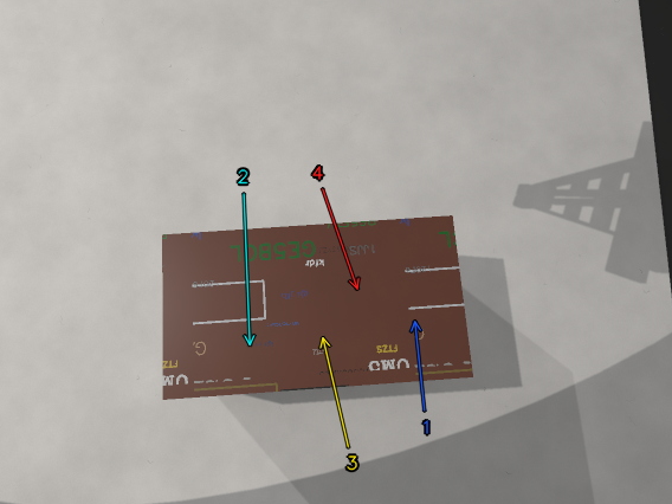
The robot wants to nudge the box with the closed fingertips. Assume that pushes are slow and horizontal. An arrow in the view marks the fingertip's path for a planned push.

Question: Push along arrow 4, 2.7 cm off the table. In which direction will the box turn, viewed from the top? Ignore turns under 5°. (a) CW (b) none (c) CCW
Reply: a
